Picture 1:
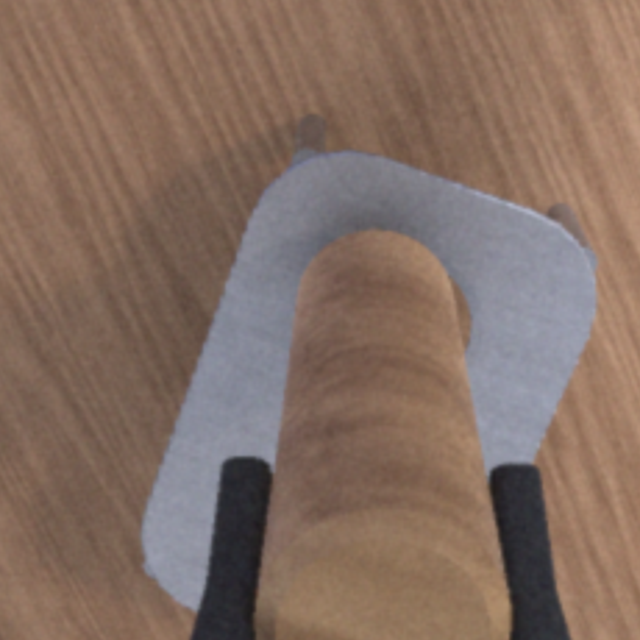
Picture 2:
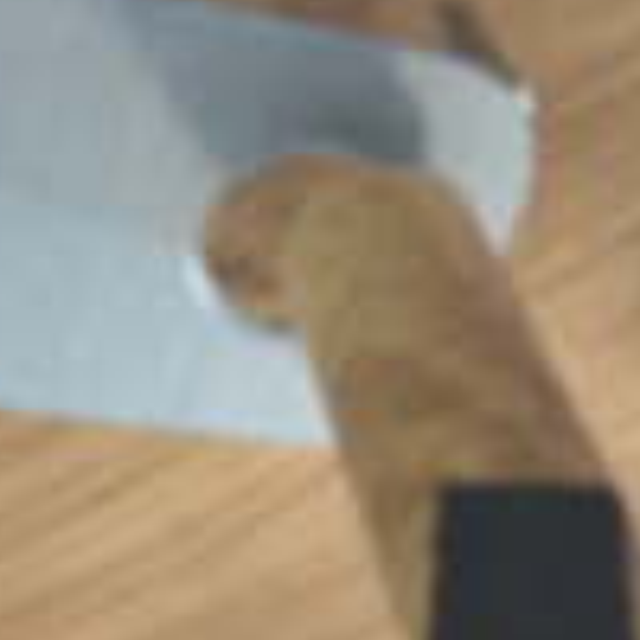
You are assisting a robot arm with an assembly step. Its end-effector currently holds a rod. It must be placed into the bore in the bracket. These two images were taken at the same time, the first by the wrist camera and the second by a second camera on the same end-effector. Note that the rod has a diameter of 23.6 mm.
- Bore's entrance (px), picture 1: (395, 329)
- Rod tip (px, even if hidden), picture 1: (374, 300)
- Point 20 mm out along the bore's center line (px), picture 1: (398, 380)
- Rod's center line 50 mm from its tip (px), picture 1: (378, 449)
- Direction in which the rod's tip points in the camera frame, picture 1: [-0.02, -0.29, 0.96]
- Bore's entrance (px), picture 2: (302, 246)
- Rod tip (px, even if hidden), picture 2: (376, 244)
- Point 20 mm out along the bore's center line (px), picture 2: (338, 344)
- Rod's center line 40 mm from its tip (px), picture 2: (470, 465)
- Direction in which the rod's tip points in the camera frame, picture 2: [-0.30, -0.55, 0.78]
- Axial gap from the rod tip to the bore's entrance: 6.8 mm
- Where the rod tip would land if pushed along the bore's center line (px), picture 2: (363, 213)
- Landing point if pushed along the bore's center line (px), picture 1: (374, 284)
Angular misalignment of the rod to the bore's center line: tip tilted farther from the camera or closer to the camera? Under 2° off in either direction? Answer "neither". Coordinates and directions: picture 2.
neither
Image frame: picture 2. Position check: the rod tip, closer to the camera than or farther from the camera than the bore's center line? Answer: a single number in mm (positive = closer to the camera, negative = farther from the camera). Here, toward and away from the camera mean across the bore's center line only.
1.3
